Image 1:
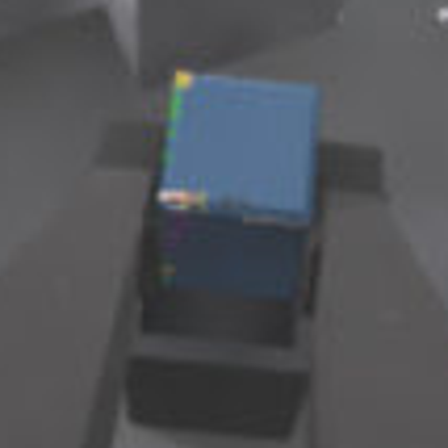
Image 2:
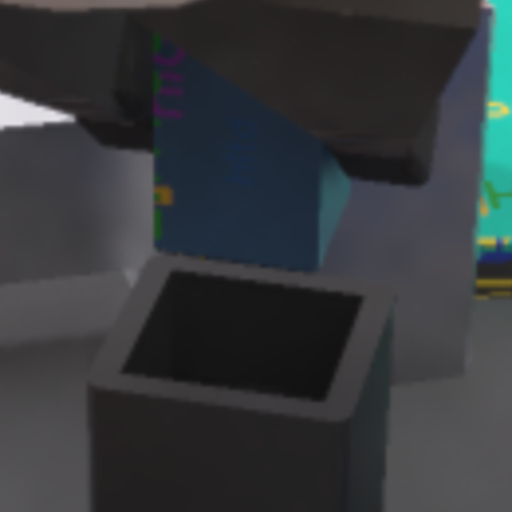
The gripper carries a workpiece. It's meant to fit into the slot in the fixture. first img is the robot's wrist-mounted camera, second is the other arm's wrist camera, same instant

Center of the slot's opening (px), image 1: (224, 267)
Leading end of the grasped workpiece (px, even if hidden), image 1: (232, 233)
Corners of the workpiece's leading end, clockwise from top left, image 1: (182, 175), (294, 186), (285, 293), (169, 281)
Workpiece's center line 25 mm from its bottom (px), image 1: (241, 157)
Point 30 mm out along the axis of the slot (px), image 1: (232, 184)
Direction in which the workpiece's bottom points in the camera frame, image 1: [-0.08, 0.35, 0.93]
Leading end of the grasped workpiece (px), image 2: (254, 227)
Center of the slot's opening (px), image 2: (245, 333)
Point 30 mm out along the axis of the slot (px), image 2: (250, 79)
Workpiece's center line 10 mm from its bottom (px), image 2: (255, 142)
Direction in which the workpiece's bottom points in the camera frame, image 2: [-0.04, 0.83, 0.55]
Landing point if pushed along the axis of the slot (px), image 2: (251, 333)
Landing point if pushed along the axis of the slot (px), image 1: (229, 266)

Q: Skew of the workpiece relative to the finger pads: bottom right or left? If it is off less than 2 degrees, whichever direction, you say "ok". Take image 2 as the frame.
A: ok

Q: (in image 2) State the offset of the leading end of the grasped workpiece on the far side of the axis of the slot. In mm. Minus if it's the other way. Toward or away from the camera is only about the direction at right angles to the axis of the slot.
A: 0.1
